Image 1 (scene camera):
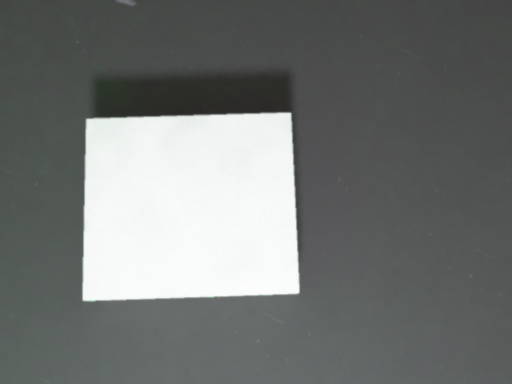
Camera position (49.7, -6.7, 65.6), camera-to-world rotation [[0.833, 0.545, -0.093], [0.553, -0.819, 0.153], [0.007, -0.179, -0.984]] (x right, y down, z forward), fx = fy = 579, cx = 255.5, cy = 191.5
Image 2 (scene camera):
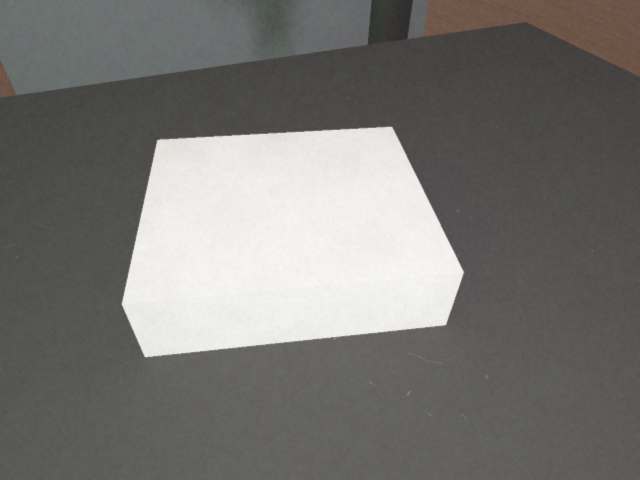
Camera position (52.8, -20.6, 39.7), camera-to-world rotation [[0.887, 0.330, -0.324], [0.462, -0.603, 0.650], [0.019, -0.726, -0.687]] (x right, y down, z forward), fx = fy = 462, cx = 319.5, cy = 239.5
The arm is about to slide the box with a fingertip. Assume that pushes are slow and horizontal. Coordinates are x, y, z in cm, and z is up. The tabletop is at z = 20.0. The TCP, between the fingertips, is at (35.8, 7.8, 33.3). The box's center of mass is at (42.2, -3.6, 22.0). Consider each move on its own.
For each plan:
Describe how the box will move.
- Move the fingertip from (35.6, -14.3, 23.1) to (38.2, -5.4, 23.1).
It slides, and turns clockwise by about 15° (seen from above).
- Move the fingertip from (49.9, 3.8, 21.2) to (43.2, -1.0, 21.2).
It slides, and turns counterclockwise by about 10° (seen from above).
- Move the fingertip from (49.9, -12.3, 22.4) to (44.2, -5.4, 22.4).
It slides along with almost no turn.
